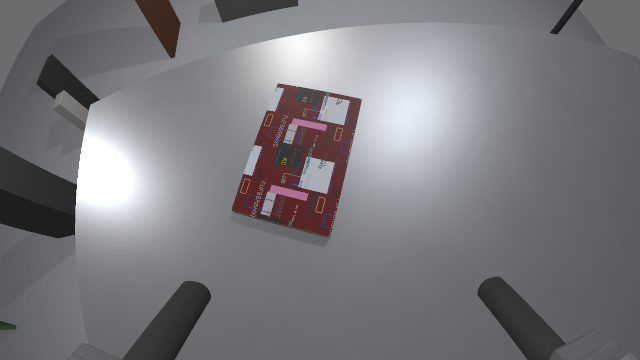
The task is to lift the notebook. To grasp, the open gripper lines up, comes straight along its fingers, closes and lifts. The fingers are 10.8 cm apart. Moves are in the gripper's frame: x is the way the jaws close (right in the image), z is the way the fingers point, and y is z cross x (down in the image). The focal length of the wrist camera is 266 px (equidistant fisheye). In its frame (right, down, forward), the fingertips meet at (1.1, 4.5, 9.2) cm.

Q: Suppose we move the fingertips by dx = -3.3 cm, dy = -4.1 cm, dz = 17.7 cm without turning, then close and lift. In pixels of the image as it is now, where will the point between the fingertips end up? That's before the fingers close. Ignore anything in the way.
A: (300, 146)

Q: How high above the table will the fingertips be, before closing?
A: 0.8 cm

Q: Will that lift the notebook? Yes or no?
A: Yes

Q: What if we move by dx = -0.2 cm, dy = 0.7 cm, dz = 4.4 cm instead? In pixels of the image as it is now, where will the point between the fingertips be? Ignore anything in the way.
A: (338, 259)
